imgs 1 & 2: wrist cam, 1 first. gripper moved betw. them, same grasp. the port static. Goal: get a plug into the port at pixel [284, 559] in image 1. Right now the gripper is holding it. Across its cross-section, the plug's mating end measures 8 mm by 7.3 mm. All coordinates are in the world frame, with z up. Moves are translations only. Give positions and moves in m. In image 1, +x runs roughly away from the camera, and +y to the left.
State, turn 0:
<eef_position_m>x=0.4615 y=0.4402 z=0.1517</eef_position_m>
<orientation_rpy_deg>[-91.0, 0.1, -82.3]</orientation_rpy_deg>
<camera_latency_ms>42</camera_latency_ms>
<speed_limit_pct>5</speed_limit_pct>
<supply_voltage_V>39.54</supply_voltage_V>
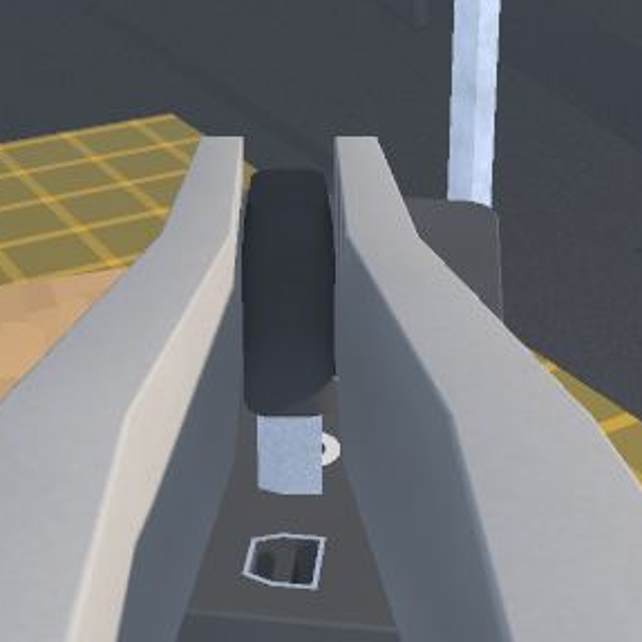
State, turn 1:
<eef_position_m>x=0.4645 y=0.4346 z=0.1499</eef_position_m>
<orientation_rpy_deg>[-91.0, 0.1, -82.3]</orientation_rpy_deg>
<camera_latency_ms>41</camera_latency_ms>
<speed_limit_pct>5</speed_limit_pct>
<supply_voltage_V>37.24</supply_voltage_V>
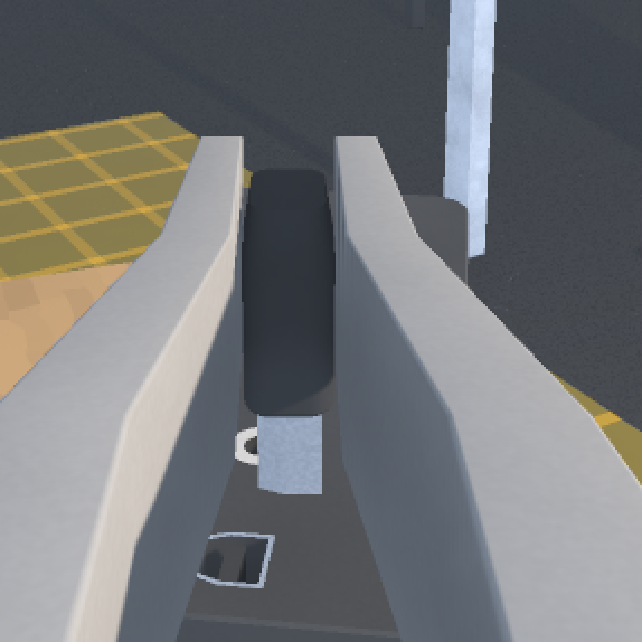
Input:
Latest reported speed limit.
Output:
5%

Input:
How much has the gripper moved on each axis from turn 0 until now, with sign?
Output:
x=0.0030 y=-0.0056 z=-0.0018

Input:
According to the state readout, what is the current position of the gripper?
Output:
x=0.4645 y=0.4346 z=0.1499
